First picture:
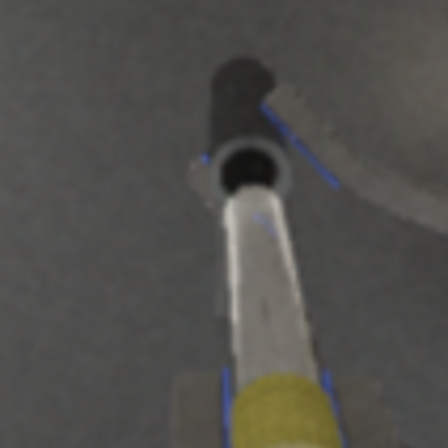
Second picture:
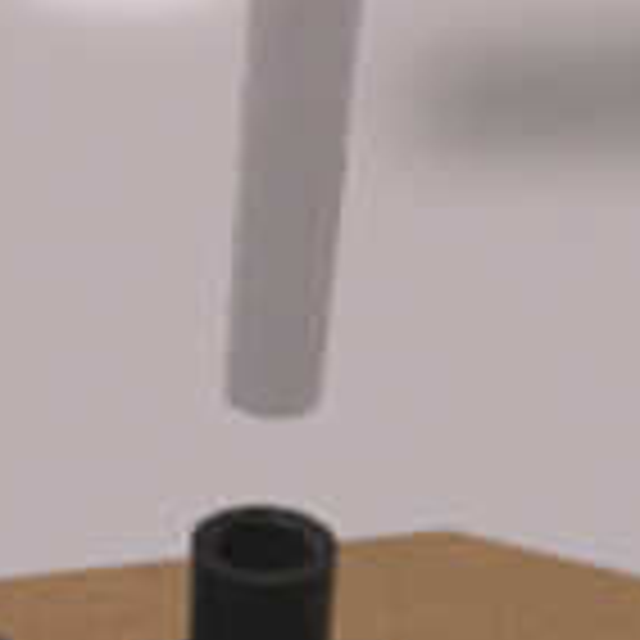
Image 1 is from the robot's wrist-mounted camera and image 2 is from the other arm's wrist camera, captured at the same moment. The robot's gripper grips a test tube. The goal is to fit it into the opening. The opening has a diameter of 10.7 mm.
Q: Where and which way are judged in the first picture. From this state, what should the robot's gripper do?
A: It's lined up and straight, so slide it straight in.
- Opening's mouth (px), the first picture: (250, 176)
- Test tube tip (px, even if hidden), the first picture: (253, 210)
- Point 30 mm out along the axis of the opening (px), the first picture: (255, 241)
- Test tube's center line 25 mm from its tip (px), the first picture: (261, 269)
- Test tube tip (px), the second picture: (271, 400)
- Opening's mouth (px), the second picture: (263, 542)
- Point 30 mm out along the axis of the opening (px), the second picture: (276, 278)
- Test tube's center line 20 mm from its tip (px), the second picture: (287, 207)
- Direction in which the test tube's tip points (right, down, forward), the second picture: [-0.03, 0.91, 0.42]
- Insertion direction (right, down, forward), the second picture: [0.00, 0.90, 0.43]
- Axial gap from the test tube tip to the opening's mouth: 17.0 mm
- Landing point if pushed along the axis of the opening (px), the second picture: (264, 542)
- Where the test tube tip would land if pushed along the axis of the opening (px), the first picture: (251, 176)
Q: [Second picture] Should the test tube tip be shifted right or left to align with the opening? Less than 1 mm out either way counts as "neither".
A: neither
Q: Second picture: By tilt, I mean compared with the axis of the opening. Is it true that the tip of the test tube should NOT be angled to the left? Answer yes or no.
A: yes
